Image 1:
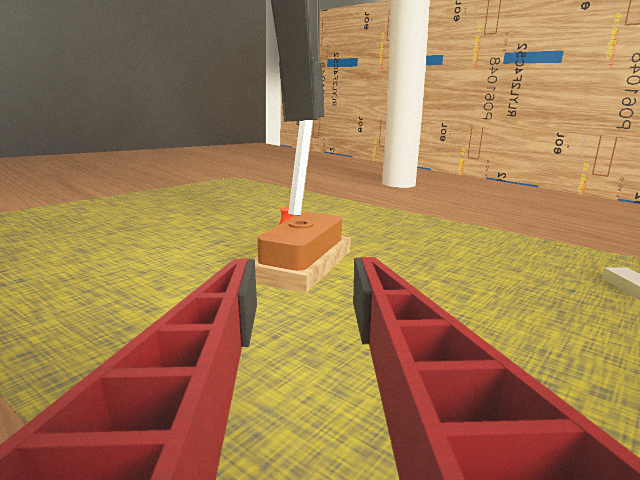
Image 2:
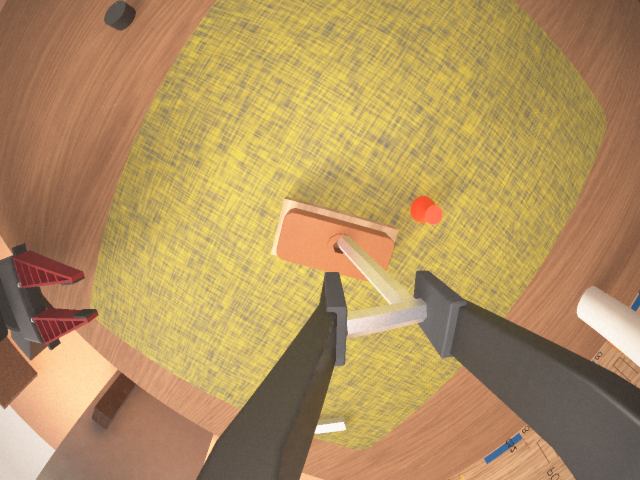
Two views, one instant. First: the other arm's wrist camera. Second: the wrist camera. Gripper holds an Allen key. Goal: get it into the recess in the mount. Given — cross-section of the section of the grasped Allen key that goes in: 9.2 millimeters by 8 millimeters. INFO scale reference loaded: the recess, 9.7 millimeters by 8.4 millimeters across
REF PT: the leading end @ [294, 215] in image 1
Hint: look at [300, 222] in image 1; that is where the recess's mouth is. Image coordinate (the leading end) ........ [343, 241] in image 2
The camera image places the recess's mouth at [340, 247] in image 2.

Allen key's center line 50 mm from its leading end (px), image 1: [304, 139]
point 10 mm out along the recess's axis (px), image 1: [301, 208]
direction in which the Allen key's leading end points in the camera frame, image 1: [-0.13, 0.99, 0.06]
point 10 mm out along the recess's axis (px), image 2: [341, 252]
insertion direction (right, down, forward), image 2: [0.00, -0.28, 0.96]
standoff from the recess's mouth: 4.4 mm
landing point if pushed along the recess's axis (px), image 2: [343, 240]
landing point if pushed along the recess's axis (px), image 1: [294, 221]
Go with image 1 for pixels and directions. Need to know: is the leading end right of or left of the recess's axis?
left
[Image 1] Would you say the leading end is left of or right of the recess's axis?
left
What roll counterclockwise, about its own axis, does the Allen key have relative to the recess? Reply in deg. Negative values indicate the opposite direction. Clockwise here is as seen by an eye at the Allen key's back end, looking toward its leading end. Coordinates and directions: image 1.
15
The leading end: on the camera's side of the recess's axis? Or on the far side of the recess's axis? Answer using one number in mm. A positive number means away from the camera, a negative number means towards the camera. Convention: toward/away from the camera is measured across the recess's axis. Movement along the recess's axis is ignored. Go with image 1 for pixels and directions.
2.4
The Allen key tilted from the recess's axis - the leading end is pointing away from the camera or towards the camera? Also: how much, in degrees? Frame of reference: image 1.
towards, 14°
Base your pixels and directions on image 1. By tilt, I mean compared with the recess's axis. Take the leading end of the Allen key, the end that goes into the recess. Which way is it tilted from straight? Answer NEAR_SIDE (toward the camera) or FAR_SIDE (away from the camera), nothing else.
NEAR_SIDE
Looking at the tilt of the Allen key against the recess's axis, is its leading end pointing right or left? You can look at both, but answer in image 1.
left
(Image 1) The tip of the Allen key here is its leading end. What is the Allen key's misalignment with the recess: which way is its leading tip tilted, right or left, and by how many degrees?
Left, 6 degrees
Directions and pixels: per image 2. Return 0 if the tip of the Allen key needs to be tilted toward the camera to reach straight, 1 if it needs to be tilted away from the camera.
1
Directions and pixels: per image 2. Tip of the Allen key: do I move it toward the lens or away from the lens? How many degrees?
Away from the lens, 8°
